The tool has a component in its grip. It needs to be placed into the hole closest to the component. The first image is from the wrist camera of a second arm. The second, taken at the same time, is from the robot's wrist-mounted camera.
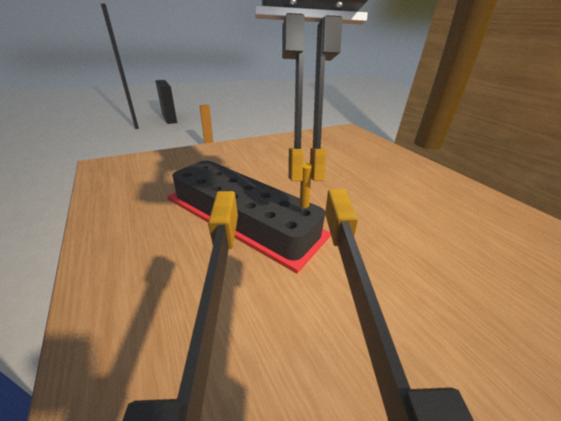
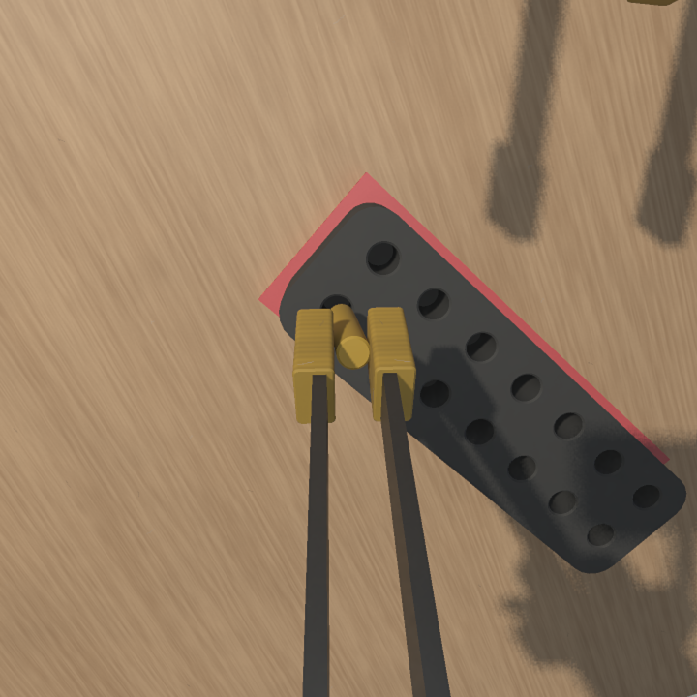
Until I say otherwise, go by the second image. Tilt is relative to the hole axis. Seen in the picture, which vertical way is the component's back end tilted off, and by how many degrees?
Up, 2°
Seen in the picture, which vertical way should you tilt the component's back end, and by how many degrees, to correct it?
Down, 2°
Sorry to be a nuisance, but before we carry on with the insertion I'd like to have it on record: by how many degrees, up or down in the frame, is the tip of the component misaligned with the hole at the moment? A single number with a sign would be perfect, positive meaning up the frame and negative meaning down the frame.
-2°
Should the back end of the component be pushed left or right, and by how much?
Left, 3°
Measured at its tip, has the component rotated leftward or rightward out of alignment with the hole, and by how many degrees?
Leftward, 3°
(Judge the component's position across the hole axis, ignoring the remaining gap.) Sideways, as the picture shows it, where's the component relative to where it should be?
Too far right
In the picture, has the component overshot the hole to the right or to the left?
It has overshot to the right.
